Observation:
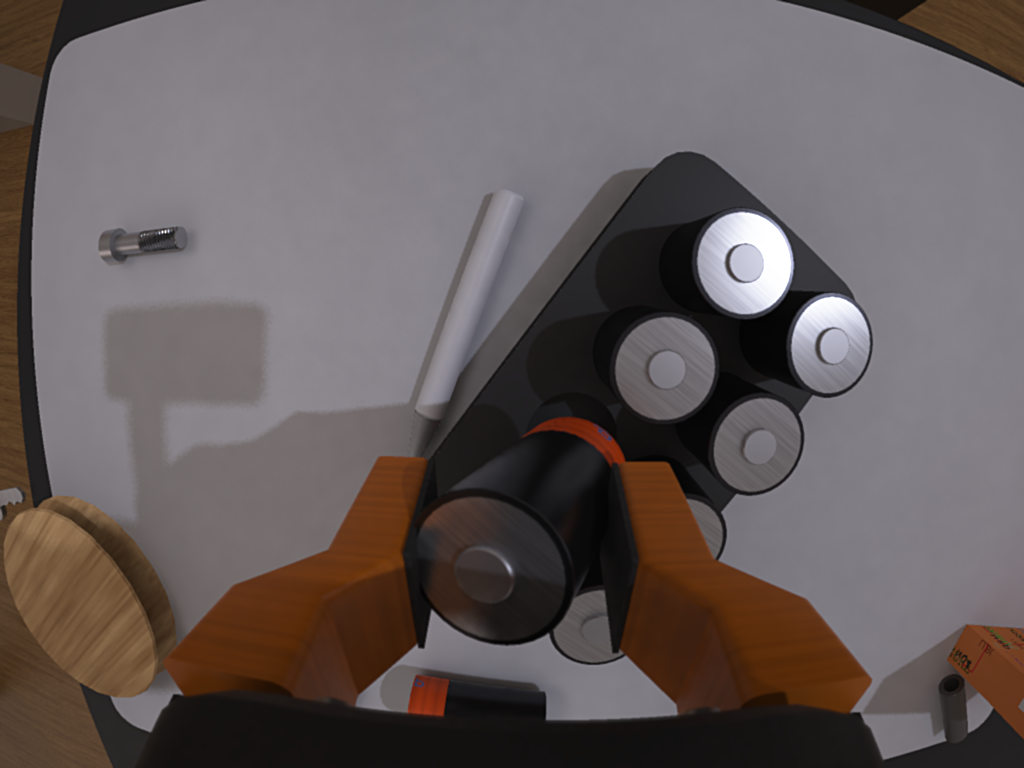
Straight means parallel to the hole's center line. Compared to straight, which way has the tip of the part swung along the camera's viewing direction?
Away from the camera

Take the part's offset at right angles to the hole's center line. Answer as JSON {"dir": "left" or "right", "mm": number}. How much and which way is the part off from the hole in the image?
{"dir": "left", "mm": 3}

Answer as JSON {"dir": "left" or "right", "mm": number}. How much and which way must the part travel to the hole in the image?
{"dir": "right", "mm": 3}

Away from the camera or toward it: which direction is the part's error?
Toward the camera.

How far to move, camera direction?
2 mm away from the camera.

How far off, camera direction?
2 mm too close to the camera.

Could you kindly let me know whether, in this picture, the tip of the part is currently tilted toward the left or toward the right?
The tip is tilted toward the right.

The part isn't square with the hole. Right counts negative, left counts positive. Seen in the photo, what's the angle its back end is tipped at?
17.1°

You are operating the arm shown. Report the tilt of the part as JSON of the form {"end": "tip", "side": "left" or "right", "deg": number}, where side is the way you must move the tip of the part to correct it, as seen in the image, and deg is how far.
{"end": "tip", "side": "left", "deg": 17.1}
